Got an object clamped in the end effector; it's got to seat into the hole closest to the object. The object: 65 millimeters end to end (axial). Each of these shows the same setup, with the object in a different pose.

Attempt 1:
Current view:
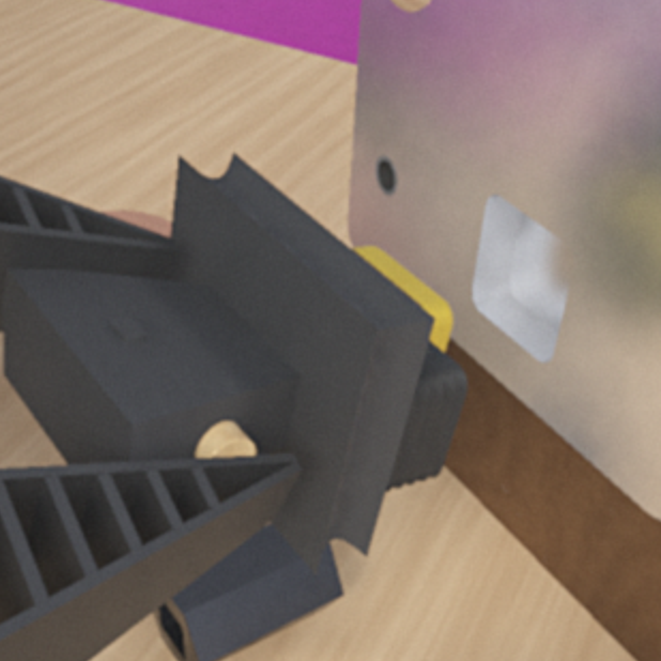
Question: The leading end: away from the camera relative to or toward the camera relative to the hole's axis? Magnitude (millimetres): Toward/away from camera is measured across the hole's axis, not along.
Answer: away, 2.0 mm
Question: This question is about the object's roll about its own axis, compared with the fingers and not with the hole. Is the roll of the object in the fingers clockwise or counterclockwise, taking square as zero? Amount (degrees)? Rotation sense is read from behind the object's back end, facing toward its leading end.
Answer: counterclockwise, 15°
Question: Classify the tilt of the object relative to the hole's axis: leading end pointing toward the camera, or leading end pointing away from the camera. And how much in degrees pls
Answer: away, 8°
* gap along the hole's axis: 29.2 mm

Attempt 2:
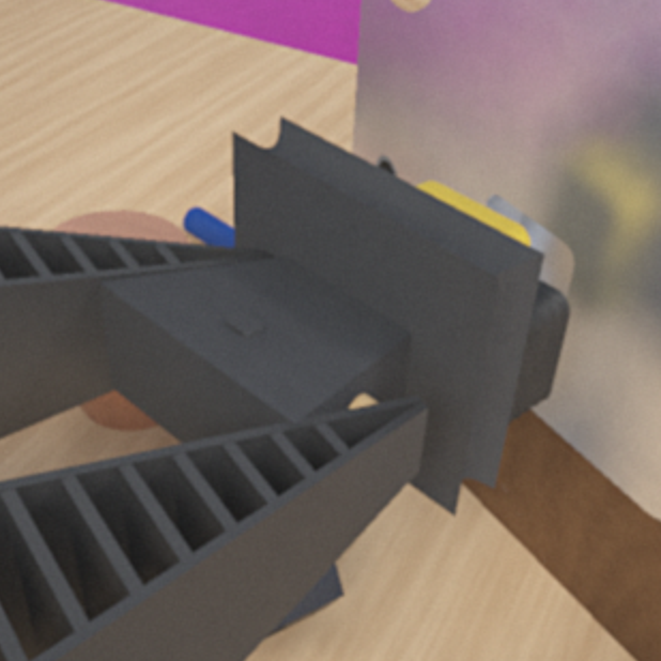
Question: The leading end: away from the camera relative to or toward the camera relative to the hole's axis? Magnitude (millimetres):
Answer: toward, 3.7 mm
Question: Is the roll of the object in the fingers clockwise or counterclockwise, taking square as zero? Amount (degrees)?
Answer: 0°
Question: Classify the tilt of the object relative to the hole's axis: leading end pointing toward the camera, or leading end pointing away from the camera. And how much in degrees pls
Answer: away, 10°
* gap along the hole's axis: 13.2 mm

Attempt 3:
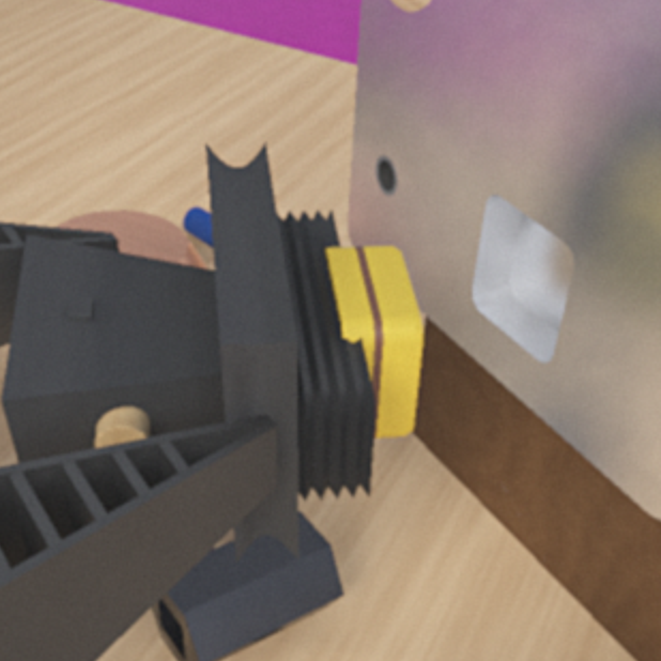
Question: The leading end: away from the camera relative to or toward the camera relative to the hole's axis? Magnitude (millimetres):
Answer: toward, 4.9 mm
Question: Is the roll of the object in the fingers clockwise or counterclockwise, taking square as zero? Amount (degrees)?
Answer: clockwise, 2°
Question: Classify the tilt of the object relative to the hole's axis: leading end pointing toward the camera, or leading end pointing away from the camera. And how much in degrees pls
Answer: toward, 20°
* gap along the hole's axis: 32.1 mm

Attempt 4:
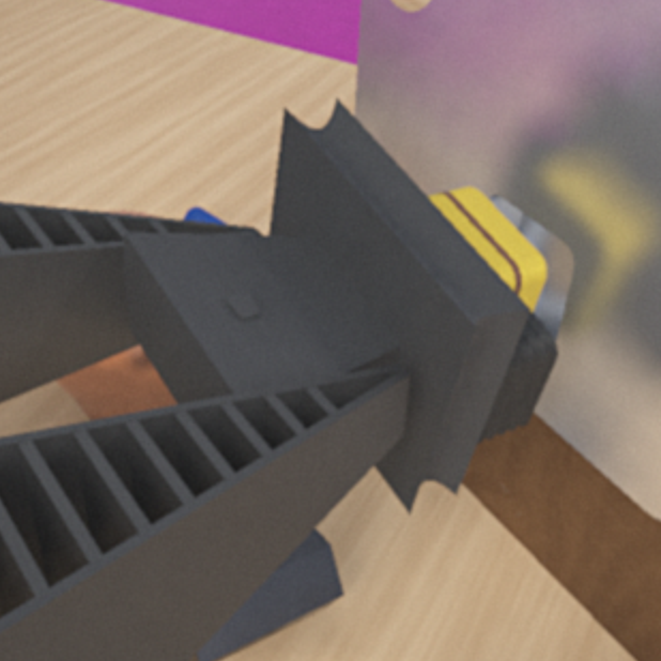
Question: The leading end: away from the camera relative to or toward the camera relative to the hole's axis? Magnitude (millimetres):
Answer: toward, 1.8 mm
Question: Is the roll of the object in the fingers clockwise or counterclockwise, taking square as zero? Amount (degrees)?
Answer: clockwise, 11°
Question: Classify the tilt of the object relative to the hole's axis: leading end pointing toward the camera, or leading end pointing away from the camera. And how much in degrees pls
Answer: away, 1°
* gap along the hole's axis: 7.3 mm

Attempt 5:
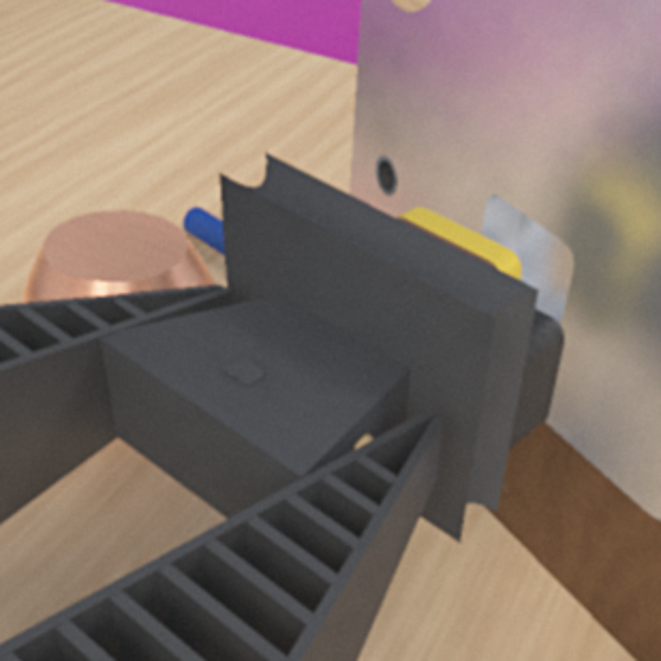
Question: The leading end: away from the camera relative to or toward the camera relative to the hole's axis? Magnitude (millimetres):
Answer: toward, 2.2 mm
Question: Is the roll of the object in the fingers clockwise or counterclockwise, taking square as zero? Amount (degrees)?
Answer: 0°
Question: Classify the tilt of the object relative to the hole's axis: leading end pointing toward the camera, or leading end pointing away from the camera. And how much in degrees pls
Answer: away, 11°
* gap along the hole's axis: 15.3 mm

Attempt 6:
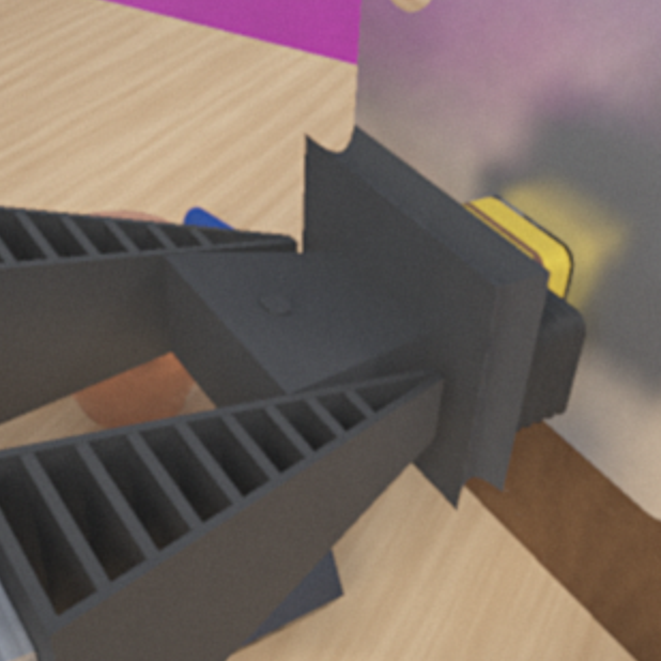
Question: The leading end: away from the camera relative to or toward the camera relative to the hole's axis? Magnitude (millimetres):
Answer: 0.0 mm
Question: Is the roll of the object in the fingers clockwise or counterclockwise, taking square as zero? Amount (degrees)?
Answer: 0°
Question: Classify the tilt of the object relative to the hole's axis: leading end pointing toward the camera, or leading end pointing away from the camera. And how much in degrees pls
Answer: 0°
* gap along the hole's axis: 0.2 mm

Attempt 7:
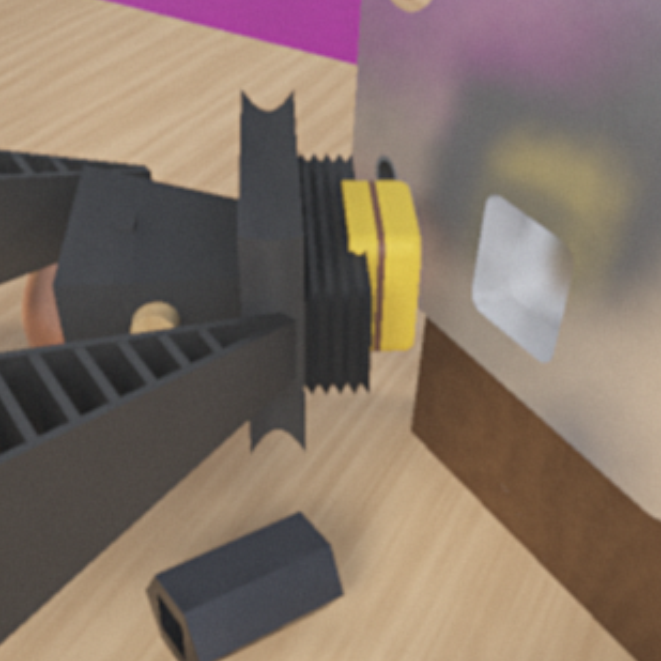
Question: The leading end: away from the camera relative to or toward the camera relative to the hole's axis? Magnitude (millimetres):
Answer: away, 13.8 mm
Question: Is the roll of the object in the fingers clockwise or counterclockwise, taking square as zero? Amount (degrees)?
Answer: counterclockwise, 1°
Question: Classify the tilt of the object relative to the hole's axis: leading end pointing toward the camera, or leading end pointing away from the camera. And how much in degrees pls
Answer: toward, 24°
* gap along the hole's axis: 15.2 mm

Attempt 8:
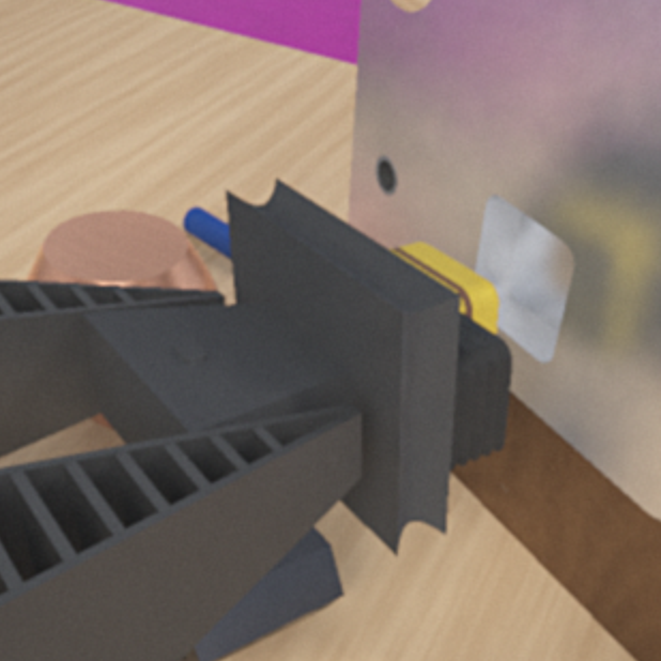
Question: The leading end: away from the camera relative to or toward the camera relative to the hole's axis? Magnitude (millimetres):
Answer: away, 3.2 mm
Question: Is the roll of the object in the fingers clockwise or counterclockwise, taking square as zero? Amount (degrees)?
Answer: 0°
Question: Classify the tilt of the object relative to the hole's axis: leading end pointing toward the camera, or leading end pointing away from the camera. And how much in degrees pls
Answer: 0°
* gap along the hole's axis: 15.3 mm
